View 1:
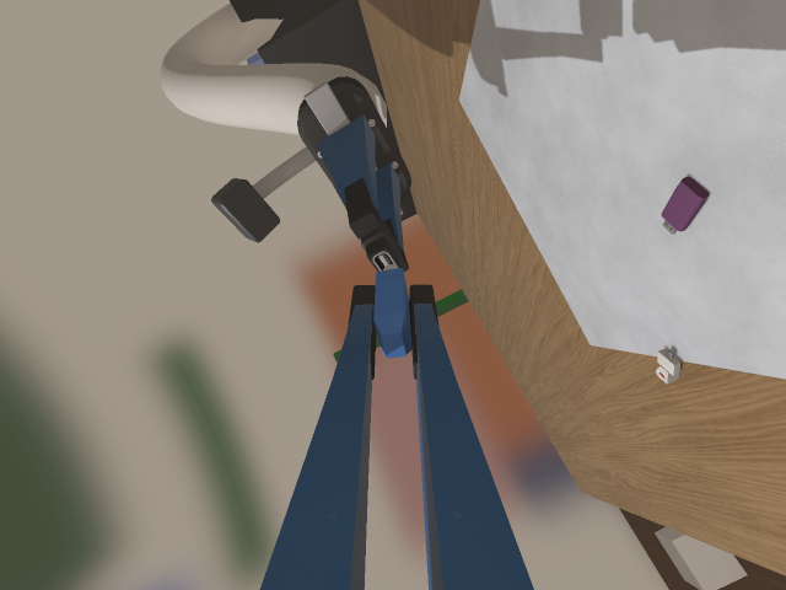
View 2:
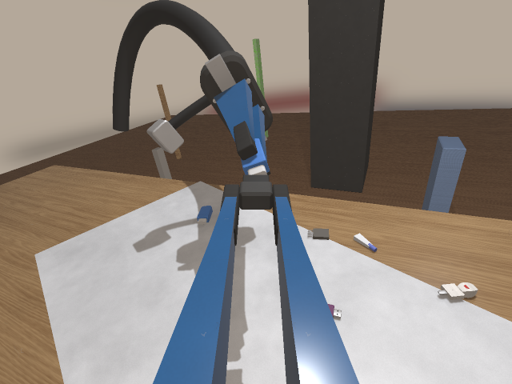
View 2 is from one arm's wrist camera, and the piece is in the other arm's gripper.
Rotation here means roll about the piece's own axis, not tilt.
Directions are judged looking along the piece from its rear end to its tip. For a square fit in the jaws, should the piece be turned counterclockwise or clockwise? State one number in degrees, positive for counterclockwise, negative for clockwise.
-10
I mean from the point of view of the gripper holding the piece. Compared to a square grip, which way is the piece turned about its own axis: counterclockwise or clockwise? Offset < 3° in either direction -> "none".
Counterclockwise
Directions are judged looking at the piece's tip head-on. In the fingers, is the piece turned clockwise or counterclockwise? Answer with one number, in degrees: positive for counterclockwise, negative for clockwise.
-10
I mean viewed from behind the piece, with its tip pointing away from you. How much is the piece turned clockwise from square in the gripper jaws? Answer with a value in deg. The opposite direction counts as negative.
-10
